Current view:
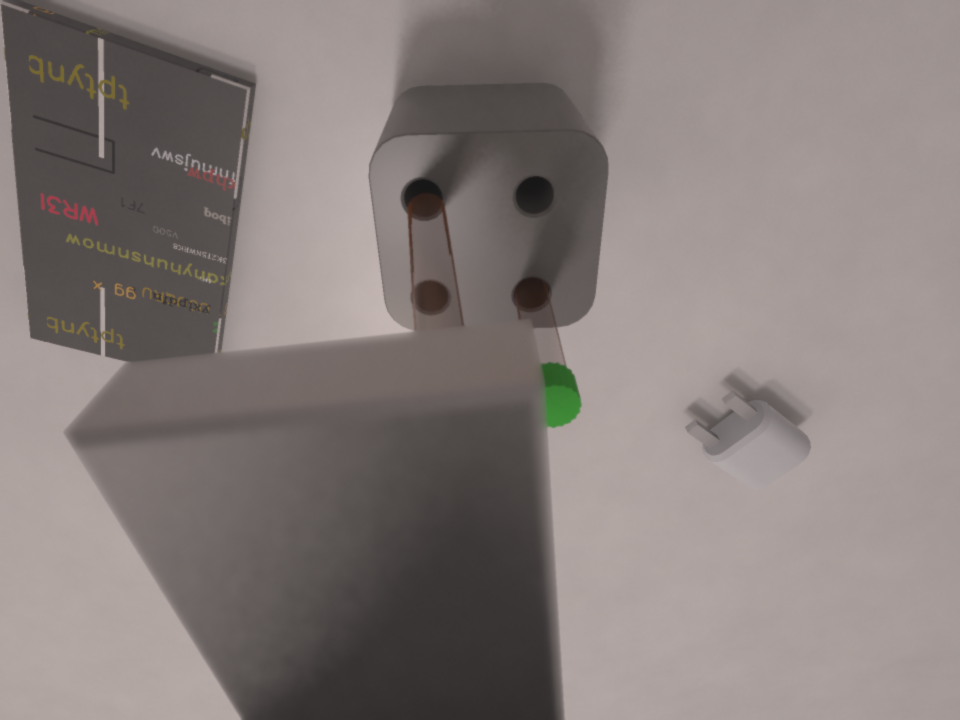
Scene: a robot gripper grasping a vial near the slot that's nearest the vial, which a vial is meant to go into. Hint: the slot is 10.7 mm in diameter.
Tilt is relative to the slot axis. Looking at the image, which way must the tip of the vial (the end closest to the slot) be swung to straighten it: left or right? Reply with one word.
right
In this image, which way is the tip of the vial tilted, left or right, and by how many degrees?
Left, 6 degrees
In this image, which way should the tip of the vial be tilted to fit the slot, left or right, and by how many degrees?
Right, 6 degrees
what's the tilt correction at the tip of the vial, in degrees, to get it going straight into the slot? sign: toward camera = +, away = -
-5°
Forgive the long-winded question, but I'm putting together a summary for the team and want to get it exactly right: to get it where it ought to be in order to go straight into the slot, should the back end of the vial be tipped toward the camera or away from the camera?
Toward
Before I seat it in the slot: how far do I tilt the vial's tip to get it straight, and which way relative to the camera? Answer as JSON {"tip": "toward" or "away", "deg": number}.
{"tip": "away", "deg": 5}
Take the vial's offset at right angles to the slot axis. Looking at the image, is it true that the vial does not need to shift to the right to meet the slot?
Yes
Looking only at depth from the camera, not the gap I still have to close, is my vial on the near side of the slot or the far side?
It's on the far side.
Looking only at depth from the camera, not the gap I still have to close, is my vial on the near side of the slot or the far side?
It's on the far side.
